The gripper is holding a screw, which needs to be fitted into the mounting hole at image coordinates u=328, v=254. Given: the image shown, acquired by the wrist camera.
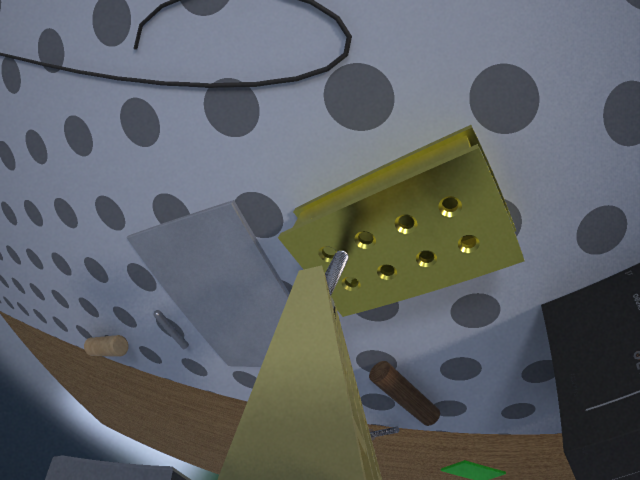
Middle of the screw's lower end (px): [341, 256]
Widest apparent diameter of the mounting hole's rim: 15 px
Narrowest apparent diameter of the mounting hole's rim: 11 px
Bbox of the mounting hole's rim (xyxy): [321, 248, 335, 260]
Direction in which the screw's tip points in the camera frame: [0.32, -0.50, 0.81]
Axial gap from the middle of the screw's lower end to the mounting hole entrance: 1.8 mm
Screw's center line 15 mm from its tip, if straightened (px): [333, 280]
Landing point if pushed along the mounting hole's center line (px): [342, 253]
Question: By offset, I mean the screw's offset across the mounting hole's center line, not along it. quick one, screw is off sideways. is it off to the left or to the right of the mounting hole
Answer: to the right
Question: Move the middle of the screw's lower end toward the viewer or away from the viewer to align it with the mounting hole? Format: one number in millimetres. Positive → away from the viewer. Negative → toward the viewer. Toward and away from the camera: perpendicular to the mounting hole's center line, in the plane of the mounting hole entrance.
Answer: 3.3
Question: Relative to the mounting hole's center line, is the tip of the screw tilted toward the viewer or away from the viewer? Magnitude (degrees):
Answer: Away, 5°
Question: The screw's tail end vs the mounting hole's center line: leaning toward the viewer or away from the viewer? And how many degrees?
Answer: Toward, 5°
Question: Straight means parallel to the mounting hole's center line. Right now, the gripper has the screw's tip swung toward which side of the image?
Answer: Right
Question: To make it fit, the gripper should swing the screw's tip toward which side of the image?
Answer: Left
